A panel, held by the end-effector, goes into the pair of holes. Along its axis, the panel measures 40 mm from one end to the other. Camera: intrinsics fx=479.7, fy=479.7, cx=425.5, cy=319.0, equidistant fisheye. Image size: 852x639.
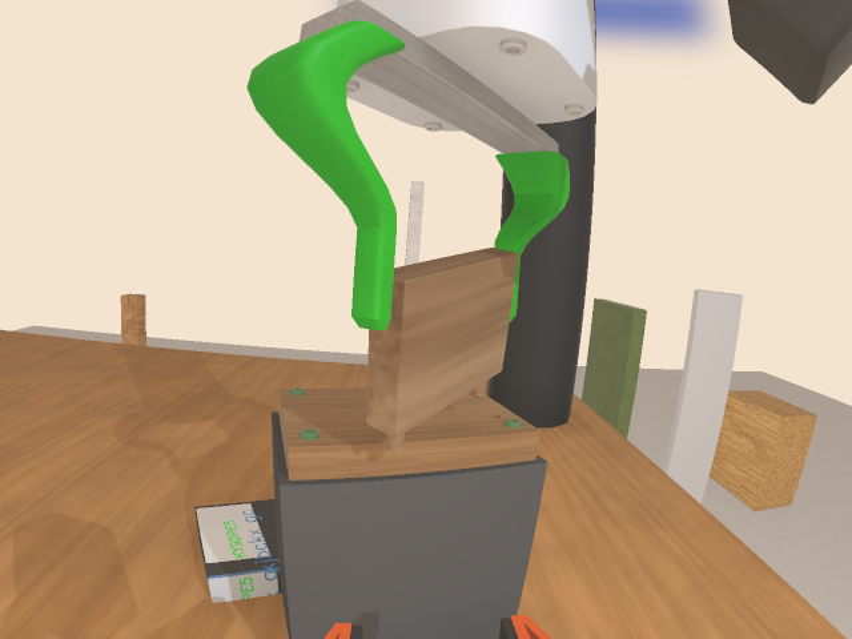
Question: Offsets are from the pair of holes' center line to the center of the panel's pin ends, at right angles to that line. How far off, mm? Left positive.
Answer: -1.1 mm

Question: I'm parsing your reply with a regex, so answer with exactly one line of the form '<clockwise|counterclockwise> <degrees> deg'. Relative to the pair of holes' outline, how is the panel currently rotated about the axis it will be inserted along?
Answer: counterclockwise 34 deg

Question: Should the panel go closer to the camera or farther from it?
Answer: Farther

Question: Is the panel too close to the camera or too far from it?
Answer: Too close

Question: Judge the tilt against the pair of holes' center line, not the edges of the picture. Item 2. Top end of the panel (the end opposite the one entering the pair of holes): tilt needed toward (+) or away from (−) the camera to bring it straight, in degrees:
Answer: -12°

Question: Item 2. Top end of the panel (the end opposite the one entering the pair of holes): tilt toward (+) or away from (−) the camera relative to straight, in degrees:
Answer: 12°
